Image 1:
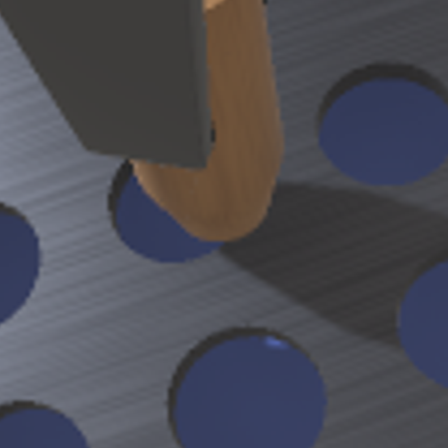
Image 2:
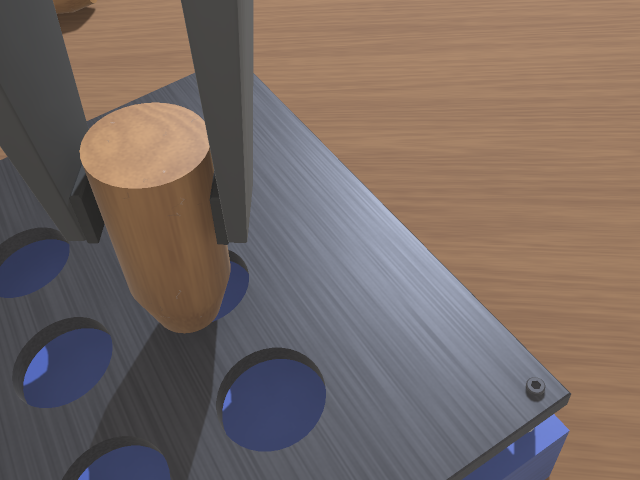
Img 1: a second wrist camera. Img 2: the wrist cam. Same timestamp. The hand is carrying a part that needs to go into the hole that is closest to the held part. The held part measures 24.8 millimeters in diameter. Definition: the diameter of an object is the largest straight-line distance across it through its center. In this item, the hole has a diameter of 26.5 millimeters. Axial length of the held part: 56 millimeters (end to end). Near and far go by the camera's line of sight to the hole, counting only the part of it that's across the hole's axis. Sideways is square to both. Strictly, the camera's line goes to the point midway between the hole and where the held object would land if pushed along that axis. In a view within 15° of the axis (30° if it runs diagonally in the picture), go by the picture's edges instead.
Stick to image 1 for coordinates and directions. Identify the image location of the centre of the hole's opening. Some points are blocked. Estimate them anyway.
(177, 194)
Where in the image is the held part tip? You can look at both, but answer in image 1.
(221, 201)
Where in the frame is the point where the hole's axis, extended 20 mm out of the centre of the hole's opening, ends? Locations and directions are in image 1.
(150, 140)
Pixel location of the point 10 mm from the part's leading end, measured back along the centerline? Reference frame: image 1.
(212, 167)
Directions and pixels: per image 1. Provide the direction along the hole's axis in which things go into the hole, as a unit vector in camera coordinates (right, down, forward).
[0.00, 0.53, 0.85]
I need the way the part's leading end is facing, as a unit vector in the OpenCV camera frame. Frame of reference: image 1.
[-0.02, 0.64, 0.77]
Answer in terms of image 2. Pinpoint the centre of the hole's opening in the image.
(202, 284)
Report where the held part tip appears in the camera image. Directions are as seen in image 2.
(188, 305)
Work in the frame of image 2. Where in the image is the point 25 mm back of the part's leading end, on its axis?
(172, 245)
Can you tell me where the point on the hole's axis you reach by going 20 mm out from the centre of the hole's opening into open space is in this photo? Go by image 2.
(180, 238)
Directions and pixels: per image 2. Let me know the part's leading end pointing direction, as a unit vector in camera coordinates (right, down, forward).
[-0.02, 0.64, 0.77]
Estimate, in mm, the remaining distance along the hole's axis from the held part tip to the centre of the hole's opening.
4 mm
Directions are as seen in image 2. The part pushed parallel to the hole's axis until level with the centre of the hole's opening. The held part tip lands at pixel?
(192, 313)
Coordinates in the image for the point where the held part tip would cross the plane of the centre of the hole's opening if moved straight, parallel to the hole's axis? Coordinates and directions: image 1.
(225, 210)
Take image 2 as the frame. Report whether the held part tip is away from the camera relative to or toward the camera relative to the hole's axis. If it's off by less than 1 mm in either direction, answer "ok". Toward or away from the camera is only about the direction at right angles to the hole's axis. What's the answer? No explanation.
toward
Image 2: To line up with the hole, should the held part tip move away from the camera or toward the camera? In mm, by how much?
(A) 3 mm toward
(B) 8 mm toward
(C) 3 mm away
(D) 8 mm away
D
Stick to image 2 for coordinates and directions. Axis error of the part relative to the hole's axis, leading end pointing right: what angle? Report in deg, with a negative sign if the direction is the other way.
-7
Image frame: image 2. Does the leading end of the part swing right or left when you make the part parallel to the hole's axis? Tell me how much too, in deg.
7 degrees right
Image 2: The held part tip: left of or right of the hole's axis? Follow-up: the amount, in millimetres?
6 mm left
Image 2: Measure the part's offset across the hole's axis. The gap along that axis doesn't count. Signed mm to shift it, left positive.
-6 mm
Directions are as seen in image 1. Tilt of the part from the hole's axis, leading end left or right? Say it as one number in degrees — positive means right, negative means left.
-5
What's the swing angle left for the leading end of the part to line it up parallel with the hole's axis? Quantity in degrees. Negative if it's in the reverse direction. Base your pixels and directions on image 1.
-5
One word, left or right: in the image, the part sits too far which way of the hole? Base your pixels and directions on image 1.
right
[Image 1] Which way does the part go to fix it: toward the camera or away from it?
Away from the camera, 7 mm.
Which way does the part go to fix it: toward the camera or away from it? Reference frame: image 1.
Away from the camera, 7 mm.
